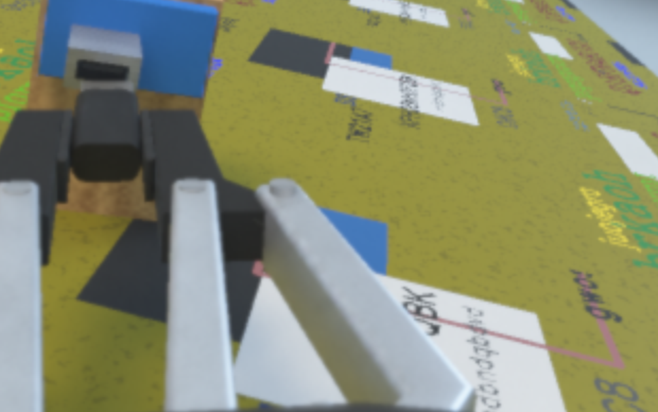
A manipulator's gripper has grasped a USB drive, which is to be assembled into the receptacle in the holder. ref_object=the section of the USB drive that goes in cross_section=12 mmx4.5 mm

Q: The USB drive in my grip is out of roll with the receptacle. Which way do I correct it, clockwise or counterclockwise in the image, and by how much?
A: Clockwise, by 8°.

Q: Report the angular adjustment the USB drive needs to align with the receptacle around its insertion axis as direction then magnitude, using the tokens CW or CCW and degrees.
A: CW 8

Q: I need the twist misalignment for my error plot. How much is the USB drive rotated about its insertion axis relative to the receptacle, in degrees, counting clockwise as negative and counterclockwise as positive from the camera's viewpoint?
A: 8°

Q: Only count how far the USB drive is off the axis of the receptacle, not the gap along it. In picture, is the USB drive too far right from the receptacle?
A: Yes

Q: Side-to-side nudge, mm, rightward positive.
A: -1.2 mm

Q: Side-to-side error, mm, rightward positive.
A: 1.2 mm

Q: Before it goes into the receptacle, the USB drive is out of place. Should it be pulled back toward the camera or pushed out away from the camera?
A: Pulled back

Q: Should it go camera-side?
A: Yes.

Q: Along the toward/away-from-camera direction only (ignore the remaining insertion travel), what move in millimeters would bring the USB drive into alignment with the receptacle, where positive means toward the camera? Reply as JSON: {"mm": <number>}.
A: {"mm": 4.0}
